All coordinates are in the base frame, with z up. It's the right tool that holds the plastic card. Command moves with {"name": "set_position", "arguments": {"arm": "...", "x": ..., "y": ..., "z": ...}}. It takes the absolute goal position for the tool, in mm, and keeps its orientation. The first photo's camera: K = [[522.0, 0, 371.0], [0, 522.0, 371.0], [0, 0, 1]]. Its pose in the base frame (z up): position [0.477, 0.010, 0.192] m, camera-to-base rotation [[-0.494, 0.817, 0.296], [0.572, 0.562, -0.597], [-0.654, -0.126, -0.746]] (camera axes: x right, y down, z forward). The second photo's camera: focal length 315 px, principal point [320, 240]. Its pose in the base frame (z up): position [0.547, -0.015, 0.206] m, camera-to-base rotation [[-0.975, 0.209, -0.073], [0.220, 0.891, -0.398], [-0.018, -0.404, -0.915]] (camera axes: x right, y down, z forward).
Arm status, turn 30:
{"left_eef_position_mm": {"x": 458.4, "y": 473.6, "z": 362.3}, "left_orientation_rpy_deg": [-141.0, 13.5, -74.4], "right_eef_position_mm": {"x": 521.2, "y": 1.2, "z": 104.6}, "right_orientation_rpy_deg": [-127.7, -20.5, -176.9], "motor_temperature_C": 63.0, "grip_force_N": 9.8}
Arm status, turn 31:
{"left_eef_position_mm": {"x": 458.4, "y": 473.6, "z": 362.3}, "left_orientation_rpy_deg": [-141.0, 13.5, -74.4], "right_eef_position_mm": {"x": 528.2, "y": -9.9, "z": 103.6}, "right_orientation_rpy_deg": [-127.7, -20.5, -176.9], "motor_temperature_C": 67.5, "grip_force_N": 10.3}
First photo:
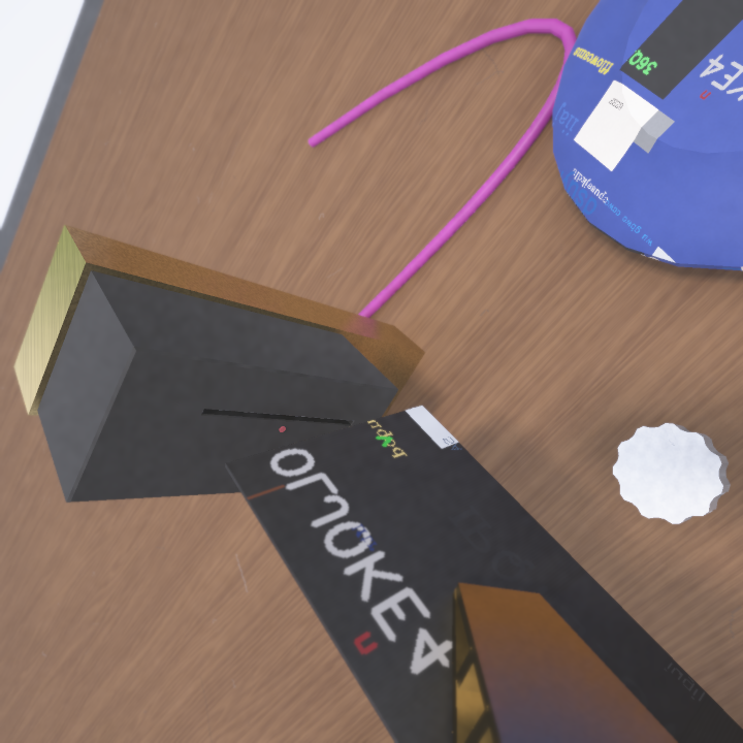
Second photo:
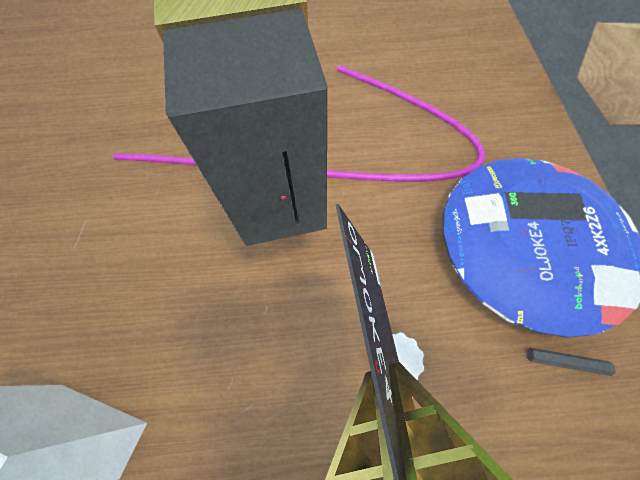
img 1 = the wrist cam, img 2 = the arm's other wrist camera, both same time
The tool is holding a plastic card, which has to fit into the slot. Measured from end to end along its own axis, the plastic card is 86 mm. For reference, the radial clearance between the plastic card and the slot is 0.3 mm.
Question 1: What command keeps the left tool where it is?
{"name": "set_position", "arguments": {"arm": "left", "x": 458.4, "y": 473.6, "z": 362.3}}
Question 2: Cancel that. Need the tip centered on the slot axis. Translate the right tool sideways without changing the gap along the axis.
{"name": "set_position", "arguments": {"arm": "right", "x": 546.8, "y": -9.9, "z": 88.7}}
